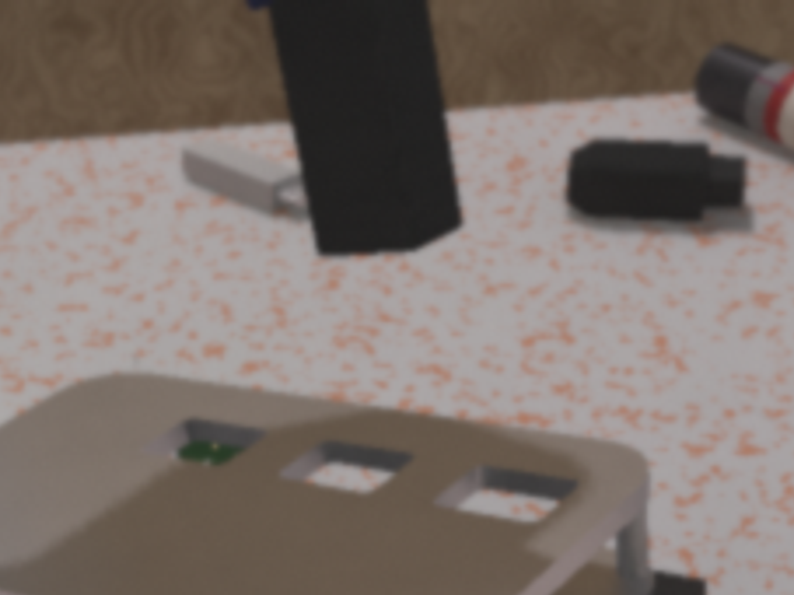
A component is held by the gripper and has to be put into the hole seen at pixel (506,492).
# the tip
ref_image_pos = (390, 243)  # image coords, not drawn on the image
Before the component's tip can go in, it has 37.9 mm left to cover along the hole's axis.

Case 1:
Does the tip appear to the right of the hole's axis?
no
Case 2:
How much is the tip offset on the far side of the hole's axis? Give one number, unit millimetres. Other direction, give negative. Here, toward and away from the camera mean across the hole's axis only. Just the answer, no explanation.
1
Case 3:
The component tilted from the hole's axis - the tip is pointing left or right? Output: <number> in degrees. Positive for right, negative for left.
3
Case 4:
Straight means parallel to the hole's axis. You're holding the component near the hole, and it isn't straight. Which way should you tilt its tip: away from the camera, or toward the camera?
away
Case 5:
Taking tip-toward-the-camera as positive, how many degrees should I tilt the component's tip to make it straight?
-7 degrees
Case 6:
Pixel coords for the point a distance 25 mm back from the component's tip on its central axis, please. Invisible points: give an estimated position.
(354, 44)
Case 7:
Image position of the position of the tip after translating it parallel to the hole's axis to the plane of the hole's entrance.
(423, 499)
